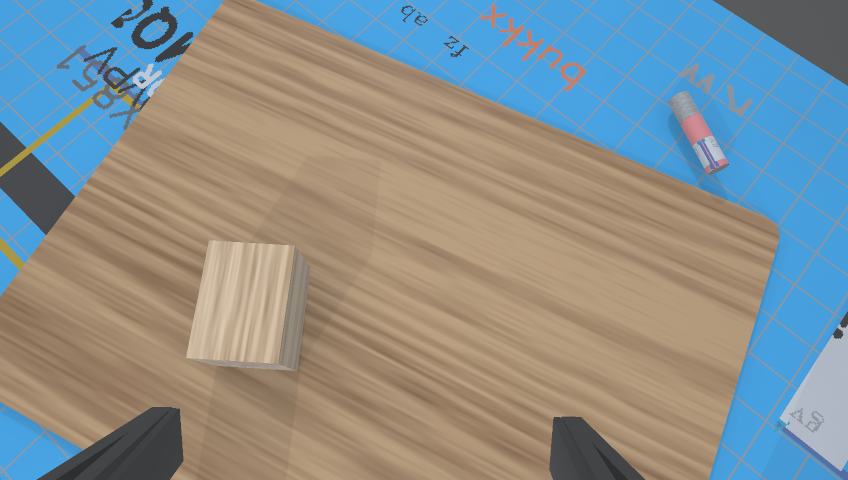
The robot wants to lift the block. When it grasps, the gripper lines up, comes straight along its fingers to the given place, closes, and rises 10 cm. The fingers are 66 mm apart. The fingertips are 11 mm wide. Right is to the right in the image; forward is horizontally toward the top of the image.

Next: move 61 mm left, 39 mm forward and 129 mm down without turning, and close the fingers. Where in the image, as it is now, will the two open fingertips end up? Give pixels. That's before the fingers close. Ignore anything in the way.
(176, 329) and (330, 332)

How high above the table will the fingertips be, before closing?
15 mm

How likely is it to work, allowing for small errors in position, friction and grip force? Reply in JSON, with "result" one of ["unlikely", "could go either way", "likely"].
{"result": "likely"}
